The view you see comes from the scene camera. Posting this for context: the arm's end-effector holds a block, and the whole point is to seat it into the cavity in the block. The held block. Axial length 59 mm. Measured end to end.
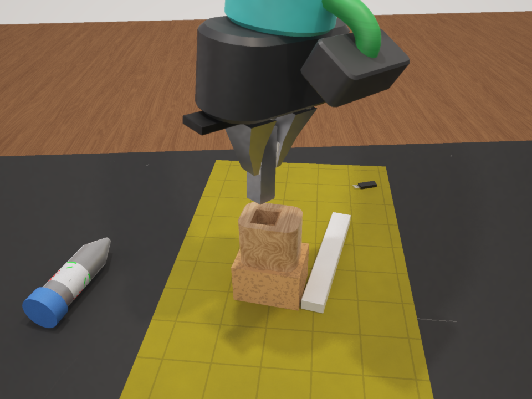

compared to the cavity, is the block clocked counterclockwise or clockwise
clockwise
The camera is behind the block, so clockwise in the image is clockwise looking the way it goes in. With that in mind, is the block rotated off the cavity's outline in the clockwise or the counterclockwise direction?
It's rotated off in the clockwise direction.
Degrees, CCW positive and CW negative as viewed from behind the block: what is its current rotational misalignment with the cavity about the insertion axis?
-31°
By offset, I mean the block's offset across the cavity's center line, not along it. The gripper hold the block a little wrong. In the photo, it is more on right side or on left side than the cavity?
Left side
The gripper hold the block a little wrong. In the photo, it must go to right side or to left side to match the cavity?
Right side
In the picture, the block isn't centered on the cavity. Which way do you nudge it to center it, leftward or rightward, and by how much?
Rightward, 3.0 mm
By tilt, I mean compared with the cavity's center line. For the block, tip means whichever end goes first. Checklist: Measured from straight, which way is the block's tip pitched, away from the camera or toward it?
The tip is pitched 5° toward the camera.
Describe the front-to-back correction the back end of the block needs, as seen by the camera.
Leaning toward the camera
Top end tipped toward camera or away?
away
